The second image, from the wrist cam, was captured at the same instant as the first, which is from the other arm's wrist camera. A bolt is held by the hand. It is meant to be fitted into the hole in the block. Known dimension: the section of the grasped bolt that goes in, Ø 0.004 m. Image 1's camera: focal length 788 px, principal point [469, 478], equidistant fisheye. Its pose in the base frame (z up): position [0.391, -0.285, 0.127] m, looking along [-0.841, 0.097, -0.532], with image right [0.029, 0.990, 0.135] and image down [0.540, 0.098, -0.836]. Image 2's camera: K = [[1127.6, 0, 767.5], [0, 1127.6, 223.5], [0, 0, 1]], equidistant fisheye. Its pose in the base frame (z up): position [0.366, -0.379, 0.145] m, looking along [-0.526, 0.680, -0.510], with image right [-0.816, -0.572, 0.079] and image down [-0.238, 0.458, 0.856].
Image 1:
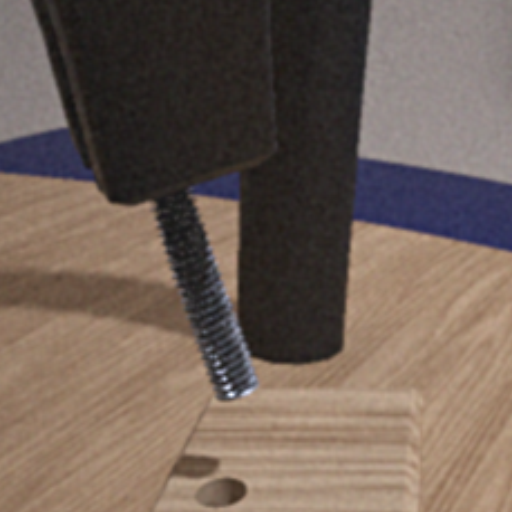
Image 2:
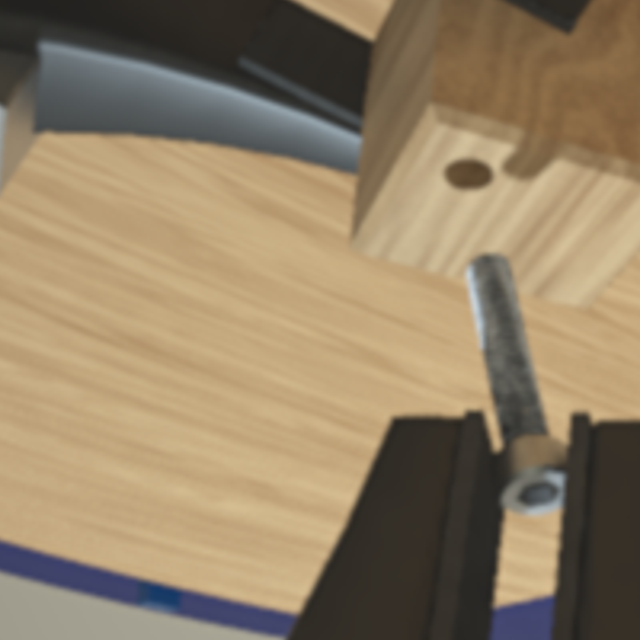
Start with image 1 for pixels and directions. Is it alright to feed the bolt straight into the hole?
Not yet. Swing the bolt's back end 12 degrees to the right and 8 degrees nearer to the camera, pivoting on its tip. Shift the bolt 2.7 mm to the left and 2.2 mm nearer to the camera. Then push it straight in.
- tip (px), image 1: [238, 392]
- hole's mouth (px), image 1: [221, 492]
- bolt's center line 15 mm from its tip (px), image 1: [178, 221]
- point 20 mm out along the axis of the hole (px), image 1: [188, 266]
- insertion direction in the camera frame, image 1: [-0.03, 0.84, 0.54]
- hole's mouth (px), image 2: [468, 174]
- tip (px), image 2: [488, 267]
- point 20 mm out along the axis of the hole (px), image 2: [464, 370]
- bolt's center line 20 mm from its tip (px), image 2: [528, 448]
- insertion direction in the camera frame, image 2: [-0.14, -0.80, 0.58]
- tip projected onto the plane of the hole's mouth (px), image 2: [489, 195]
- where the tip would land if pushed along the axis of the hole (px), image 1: [249, 474]
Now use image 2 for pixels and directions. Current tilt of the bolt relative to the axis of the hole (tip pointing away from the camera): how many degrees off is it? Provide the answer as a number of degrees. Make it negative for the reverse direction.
12
